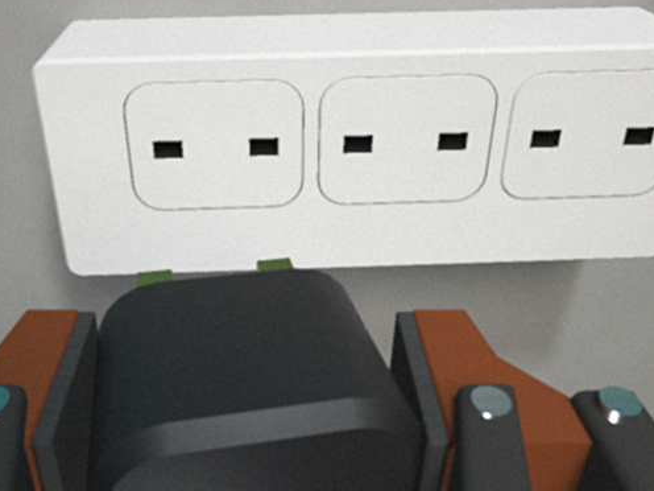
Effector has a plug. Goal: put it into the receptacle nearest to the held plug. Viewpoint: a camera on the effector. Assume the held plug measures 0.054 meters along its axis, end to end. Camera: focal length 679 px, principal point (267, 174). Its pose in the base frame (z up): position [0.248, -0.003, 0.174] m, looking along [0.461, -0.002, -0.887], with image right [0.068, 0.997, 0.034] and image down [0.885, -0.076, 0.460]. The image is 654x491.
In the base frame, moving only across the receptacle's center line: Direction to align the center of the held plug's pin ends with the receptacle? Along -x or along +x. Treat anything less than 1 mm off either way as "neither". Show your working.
Move right ≈ -1.5 mm, along [0.16, 0.99, 0.00]
Move to the far side ≈ -8.1 mm, along [0.99, -0.16, 0.00]
x: -1.5 × 0.16 + -8.1 × 0.99 = -8.3 mm
So: -x
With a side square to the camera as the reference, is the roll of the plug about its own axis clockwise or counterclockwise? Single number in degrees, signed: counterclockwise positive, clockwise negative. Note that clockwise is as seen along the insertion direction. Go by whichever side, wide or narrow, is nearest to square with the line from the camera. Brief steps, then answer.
Across its tip, its midline runs from (138, 280) to (288, 265)
Square to the camera, that would run from (139, 290) to (288, 255)
So it's rolled about 9° clockwise
So: -9
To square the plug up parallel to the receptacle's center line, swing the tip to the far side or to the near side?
Near side
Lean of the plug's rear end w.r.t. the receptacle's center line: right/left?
Right
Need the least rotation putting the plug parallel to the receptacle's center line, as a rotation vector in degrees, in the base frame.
[9, 5, 0]
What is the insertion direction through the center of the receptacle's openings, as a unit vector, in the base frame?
[0.00, 0.00, -1.00]
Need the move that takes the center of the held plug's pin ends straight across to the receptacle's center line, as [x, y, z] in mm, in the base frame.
[-8.2, -0.2, 0.0]
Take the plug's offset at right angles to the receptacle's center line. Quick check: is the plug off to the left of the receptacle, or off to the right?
It's off to the right.
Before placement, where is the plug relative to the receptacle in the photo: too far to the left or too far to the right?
It's too far to the right.
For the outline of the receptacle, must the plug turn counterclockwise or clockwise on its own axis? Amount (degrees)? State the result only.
1° counterclockwise
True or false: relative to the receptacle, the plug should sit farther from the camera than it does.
False
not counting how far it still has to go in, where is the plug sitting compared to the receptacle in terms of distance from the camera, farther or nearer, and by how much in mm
farther, 8.1 mm
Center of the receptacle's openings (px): (216, 148)
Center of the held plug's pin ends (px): (214, 272)
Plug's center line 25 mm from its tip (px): (232, 353)
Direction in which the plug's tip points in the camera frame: [-0.18, -0.36, 0.91]
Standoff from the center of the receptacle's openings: 37.1 mm
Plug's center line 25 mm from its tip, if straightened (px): (209, 368)
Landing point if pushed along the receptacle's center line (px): (220, 179)
